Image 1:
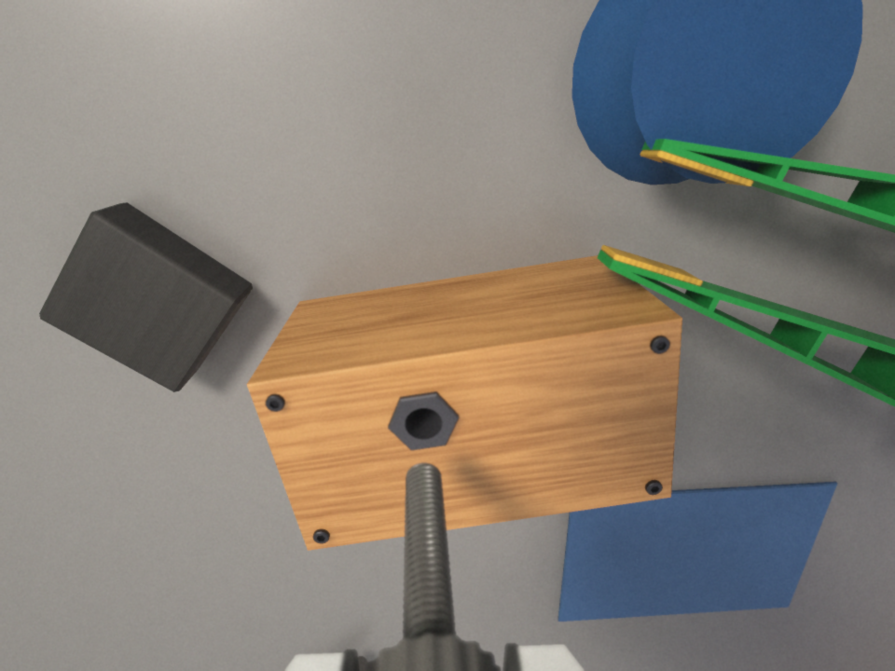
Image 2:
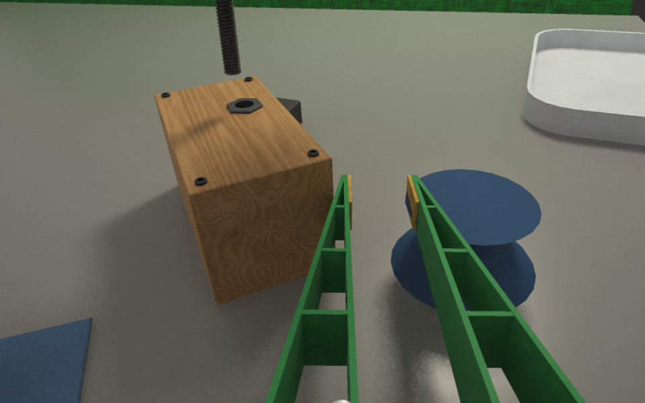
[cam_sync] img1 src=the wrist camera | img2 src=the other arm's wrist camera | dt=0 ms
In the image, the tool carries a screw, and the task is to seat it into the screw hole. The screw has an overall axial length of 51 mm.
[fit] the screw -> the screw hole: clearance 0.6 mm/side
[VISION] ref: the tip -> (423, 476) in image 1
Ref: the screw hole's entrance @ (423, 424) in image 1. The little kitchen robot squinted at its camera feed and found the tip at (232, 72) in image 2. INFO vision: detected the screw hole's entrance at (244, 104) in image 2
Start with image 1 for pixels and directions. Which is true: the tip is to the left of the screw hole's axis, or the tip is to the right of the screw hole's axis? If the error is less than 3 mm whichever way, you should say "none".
none
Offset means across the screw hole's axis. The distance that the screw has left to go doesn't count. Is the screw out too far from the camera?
Yes
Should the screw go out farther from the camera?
No
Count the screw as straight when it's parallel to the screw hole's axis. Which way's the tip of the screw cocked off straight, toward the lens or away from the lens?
Away
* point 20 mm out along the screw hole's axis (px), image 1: (424, 480)
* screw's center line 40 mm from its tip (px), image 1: (430, 659)
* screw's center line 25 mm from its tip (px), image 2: (225, 14)
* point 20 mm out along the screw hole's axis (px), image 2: (237, 62)
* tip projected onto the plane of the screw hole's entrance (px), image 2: (238, 104)
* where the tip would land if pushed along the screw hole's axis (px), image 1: (423, 433)
